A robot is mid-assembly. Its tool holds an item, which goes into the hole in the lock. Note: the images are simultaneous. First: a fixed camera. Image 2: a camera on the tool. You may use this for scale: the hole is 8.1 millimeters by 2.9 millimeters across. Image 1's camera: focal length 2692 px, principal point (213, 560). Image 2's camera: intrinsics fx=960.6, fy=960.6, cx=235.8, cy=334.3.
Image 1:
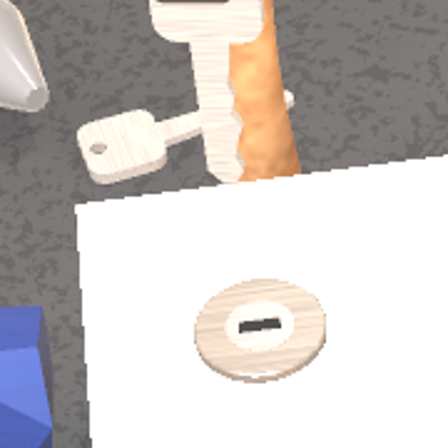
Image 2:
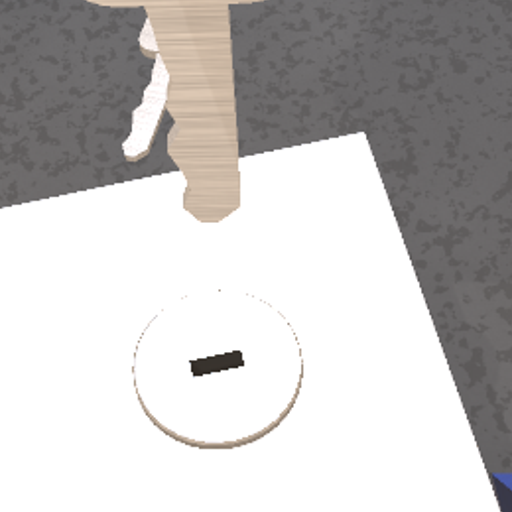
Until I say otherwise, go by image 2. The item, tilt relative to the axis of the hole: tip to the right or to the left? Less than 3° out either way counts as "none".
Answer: none
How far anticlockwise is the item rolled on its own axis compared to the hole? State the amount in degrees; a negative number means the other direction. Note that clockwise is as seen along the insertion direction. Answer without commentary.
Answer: -13
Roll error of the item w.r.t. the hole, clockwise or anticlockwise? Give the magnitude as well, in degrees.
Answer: 13° clockwise
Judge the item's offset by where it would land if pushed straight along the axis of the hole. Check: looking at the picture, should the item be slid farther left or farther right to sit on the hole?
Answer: Farther left
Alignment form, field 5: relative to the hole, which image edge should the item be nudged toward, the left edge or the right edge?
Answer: Left edge
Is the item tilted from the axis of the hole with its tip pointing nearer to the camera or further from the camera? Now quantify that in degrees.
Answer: 0°
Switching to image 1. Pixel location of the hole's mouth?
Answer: (259, 325)
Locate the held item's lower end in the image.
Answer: (230, 179)
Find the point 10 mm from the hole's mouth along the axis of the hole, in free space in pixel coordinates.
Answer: (254, 288)
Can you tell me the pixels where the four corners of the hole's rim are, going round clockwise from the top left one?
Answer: (238, 322), (279, 317), (281, 327), (239, 333)
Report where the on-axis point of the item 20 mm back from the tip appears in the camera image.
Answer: (219, 95)
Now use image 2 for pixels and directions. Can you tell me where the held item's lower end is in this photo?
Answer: (210, 214)
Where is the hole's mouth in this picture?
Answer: (217, 363)
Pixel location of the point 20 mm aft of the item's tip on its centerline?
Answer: (196, 97)
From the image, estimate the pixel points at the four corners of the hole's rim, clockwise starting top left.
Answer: (188, 360), (241, 349), (245, 366), (192, 378)
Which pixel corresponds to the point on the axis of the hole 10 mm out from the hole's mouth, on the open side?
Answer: (212, 333)
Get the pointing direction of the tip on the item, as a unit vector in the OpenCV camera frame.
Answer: [0.04, 0.44, 0.90]
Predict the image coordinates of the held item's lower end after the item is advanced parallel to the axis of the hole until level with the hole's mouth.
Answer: (227, 358)
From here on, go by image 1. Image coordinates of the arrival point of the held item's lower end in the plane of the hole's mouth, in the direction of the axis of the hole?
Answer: (251, 327)
